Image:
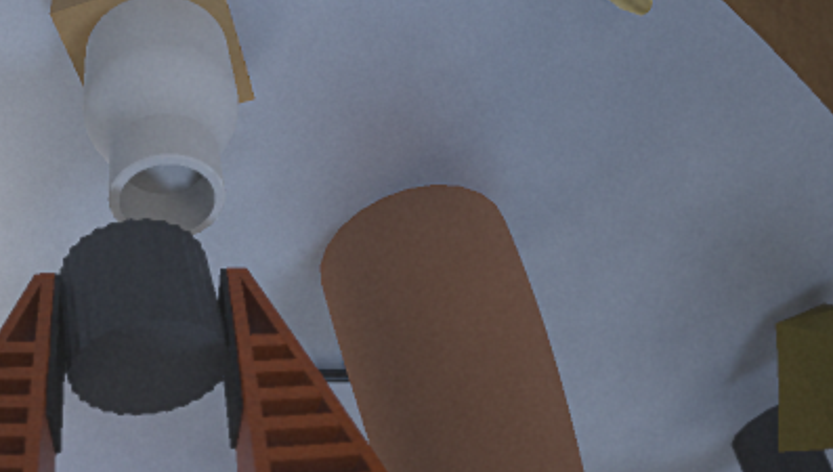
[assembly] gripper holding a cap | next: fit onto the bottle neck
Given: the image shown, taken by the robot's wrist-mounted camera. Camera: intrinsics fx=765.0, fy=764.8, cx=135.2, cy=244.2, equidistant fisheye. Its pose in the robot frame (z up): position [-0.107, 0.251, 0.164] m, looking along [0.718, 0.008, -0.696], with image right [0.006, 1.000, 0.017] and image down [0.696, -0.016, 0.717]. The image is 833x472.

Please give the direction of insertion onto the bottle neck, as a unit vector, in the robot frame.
[0.00, 0.00, -1.00]

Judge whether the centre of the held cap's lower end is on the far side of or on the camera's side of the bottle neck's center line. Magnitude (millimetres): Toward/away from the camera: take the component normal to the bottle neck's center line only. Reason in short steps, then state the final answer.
Leading end at (133, 272), bottle neck at (167, 201)
Gap along the axis ≈ 9.8 mm
Pushed straight on, it lands at (132, 234)
Its miss has a component of 31.6 px away from the camera
Scale that way ≈ 3.86 px/mm
Offset = 31.6 / 3.86 = 8.2 mm
=> Far side, 8.2 mm

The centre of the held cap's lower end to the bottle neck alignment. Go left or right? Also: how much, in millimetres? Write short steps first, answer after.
Leading end at (133, 272), bottle neck at (167, 201)
Gap along the axis ≈ 9.8 mm
Pushed straight on, it lands at (132, 234)
Its miss has a component of 35.8 px left
Scale that way ≈ 5.36 px/mm
Offset = 35.8 / 5.36 = 6.7 mm
=> Right, 6.7 mm

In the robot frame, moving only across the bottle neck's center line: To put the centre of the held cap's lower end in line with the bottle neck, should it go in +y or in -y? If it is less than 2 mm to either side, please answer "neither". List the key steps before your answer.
Move right ≈ 6.7 mm, along [-0.04, 1.00, 0.00]
Move away from the camera ≈ -8.2 mm, along [1.00, 0.04, 0.00]
y: 6.7 × 1.0 + -8.2 × 0.04 = 6.4 mm
=> +y

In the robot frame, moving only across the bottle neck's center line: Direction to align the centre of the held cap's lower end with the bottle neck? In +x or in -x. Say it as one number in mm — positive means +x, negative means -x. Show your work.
Move right ≈ 6.7 mm, along [-0.04, 1.00, 0.00]
Move away from the camera ≈ -8.2 mm, along [1.00, 0.04, 0.00]
x: 6.7 × -0.04 + -8.2 × 1.0 = -8.5 mm
=> -8.5

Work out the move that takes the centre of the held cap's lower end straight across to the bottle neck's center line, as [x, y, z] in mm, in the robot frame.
[-8.4, 6.4, 0.0]

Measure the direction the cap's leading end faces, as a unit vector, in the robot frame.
[0.01, -0.11, -0.99]

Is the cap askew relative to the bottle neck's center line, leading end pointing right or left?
Left

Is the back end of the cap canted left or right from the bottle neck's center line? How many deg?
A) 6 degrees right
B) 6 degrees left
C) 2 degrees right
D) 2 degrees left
A
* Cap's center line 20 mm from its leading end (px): (148, 361)
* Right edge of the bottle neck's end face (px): (223, 198)
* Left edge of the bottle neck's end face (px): (110, 203)
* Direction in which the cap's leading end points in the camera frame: [-0.12, -0.70, 0.70]
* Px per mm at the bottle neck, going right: 5.5
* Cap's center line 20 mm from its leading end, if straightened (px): (135, 362)
